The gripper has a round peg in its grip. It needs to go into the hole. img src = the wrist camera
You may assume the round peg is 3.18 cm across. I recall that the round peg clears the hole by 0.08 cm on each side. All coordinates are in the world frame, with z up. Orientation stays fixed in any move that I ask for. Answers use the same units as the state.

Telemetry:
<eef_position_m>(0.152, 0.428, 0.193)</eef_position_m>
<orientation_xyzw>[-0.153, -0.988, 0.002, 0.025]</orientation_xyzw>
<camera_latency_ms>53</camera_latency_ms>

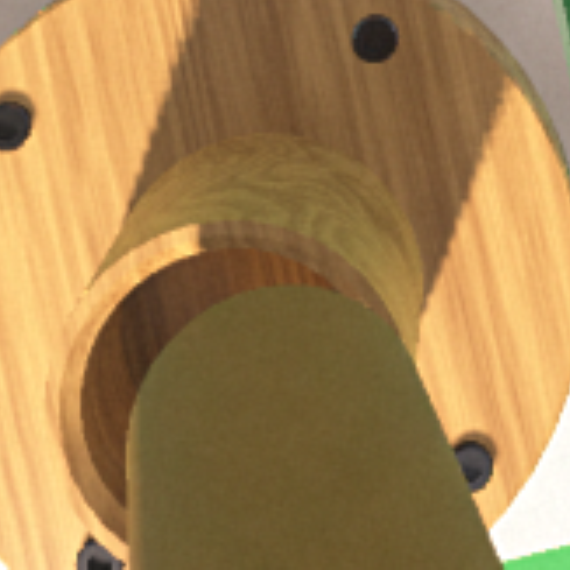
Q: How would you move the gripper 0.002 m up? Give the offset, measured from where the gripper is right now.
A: (0.000, 0.000, 0.002)
